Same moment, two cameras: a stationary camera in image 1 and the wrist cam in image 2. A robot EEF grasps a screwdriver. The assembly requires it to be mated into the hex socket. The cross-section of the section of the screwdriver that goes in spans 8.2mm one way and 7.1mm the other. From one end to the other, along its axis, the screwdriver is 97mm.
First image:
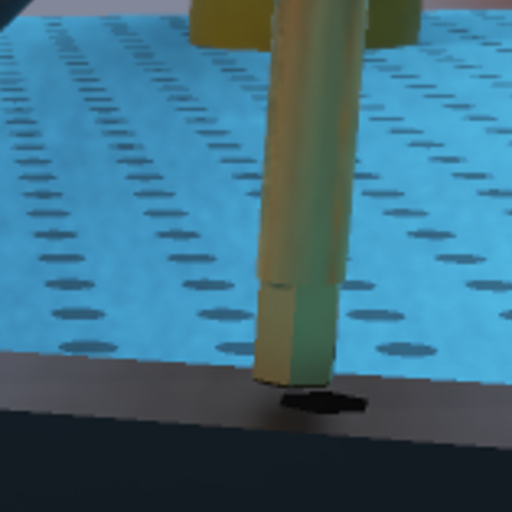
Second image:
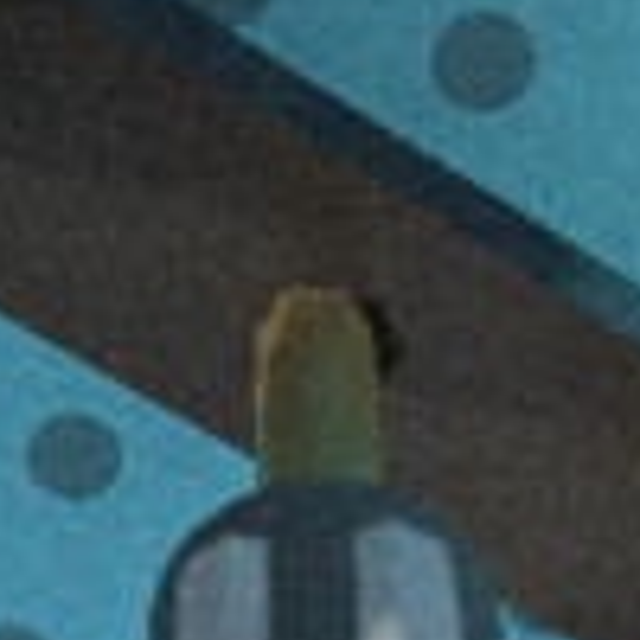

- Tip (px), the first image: (292,381)
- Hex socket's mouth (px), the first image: (323,402)
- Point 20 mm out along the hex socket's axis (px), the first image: (339,192)
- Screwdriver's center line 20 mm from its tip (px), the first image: (308,171)
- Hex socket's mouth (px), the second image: (344,349)
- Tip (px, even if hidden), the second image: (315,331)
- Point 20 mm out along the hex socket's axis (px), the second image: (347,466)
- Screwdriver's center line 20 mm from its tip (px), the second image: (318,442)
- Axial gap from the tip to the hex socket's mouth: 1.7 mm
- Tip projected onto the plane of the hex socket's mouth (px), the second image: (315,322)
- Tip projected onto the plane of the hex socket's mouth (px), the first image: (291,398)
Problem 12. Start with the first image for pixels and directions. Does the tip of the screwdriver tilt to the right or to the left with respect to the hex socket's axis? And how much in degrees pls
0°
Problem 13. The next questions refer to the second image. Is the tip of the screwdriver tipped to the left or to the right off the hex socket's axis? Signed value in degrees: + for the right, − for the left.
-1
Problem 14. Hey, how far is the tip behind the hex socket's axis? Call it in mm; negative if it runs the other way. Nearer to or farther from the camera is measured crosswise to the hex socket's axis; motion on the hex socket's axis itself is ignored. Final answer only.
-2.2
